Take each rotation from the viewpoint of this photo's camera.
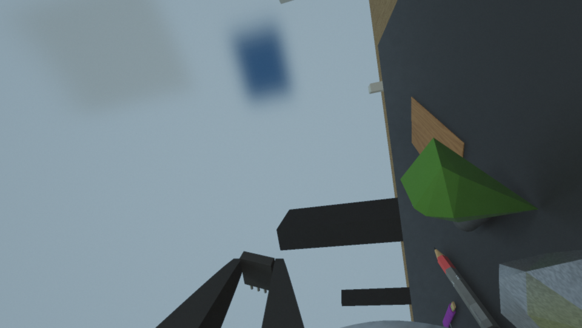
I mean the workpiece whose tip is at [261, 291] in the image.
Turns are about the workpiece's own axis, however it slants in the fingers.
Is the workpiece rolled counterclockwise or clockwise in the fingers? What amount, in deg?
17° clockwise
